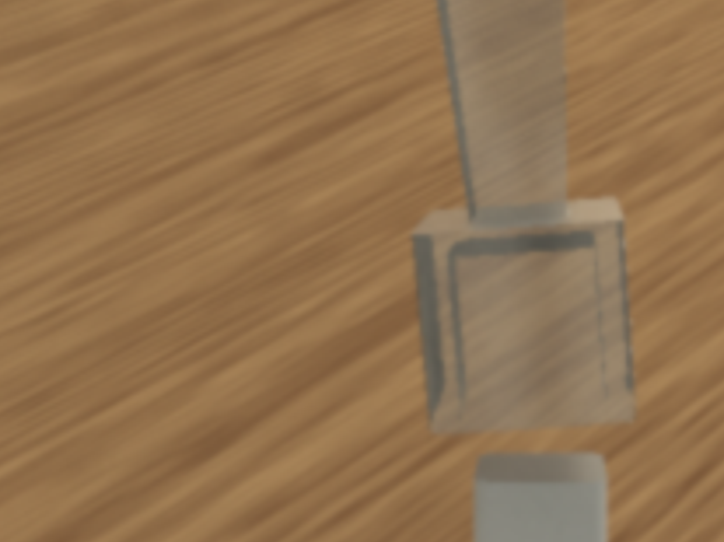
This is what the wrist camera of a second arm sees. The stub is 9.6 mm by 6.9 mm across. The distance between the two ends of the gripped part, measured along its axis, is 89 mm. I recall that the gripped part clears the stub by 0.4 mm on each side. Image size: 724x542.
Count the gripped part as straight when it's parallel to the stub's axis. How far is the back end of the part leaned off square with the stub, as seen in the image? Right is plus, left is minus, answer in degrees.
-4°

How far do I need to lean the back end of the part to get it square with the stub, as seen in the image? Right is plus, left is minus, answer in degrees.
4°

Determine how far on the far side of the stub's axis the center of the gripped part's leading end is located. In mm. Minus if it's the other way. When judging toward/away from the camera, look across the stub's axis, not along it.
-1.5

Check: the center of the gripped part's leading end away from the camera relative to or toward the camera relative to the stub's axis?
toward

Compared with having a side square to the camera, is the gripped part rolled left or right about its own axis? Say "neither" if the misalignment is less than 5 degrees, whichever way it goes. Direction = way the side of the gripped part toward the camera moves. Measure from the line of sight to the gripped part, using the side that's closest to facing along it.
neither

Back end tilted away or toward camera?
toward

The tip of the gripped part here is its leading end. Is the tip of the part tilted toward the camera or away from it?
away
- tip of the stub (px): (540, 466)
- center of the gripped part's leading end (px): (535, 403)
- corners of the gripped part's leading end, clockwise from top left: (447, 385), (627, 373), (638, 424), (427, 437)
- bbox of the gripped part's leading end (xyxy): [427, 373, 638, 437]
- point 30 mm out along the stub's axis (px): (540, 63)
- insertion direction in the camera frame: [0.00, 1.00, 0.04]
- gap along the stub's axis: 5.2 mm
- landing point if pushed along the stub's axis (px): (535, 473)
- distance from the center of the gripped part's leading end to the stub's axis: 1.5 mm
